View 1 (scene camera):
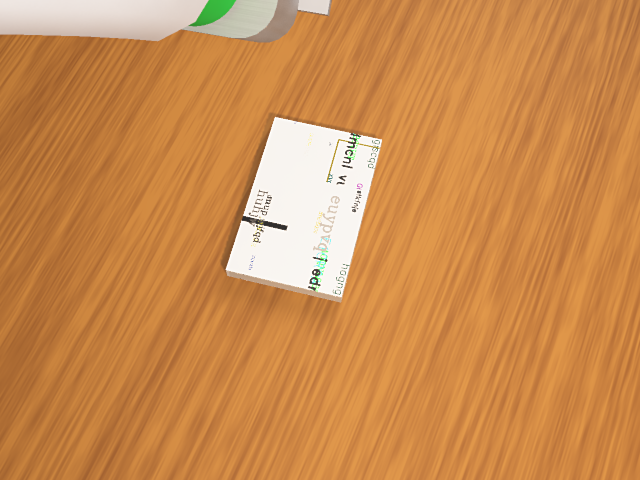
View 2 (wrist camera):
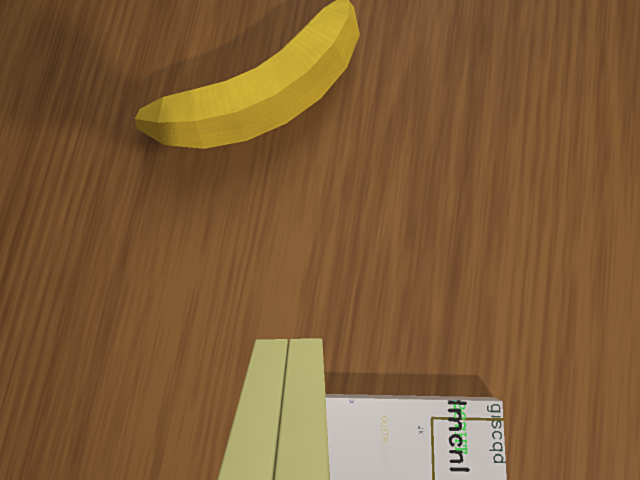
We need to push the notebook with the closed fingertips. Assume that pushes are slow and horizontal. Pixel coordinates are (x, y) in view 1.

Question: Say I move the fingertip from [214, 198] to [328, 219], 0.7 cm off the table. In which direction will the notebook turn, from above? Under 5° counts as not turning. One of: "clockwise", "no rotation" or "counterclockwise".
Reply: counterclockwise
